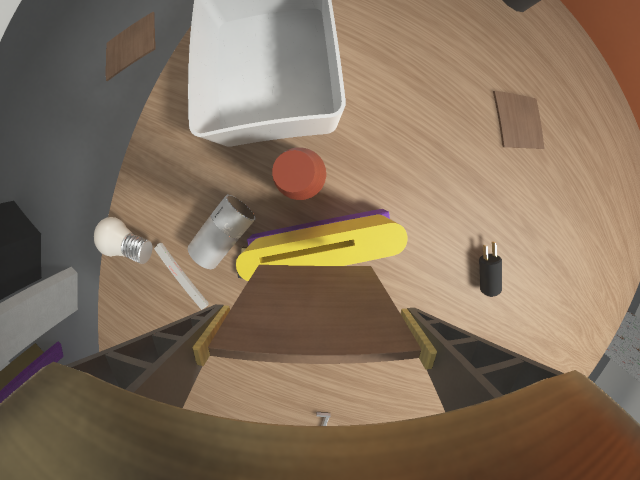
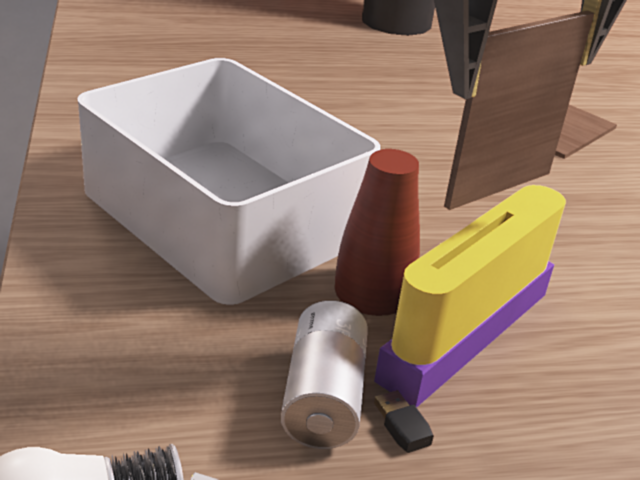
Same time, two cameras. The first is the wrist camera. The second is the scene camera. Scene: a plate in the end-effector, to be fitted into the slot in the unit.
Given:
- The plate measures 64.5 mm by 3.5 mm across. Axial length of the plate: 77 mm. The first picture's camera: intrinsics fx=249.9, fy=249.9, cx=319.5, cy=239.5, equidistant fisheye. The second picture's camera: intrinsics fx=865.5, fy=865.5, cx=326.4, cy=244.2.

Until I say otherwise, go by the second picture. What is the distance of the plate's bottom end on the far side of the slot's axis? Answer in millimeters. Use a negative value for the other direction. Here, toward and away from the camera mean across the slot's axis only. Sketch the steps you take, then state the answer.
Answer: The second picture: leading end at [498, 189], slot at [474, 238]
The first picture: leading end at [315, 268], slot at [306, 251]
Let g be the gap along the axis, d the offset away from the second picture's camera, and s the offset to the right in the second picture
s ≈ 5.4 mm
In the second picture it looks 23.5 mm out along the axis: 0.84 g + 0.54 d = 23.5
In the first picture it looks 8.8 mm out along the axis: 0.28 g - 0.67 d + 0.69 s = 8.8
Solving: g = 25.9 mm, d = 3.2 mm
=> 3.2

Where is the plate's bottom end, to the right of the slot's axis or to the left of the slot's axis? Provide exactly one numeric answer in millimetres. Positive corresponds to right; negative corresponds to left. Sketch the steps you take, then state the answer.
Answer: Leading end at [498, 189], slot at [474, 238]
Gap along the axis ≈ 25.8 mm
Pushed straight in, it lands at [487, 237]
Its miss has a component of 12.0 px right
Scale that way ≈ 2.2 px/mm
Offset = 12.0 / 2.2 = 5.5 mm
=> 5.5

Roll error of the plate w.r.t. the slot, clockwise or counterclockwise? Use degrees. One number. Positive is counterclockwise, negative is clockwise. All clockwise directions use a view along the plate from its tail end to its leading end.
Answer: -12
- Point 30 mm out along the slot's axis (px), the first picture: [304, 267]
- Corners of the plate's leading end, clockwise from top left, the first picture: [259, 264], [371, 266], [370, 271], [259, 270]
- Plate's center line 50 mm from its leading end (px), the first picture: [314, 313]
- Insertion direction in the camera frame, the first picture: [-0.02, -0.24, 0.97]
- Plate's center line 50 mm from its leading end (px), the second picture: [523, 86]
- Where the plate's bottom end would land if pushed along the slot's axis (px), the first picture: [315, 255]

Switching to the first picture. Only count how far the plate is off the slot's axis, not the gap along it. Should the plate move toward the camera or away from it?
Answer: toward

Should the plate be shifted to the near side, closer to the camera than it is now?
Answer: Yes

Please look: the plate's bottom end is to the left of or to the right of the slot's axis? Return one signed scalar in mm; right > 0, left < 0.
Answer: 6.1

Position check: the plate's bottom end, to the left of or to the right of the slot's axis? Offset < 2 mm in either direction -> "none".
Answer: Right
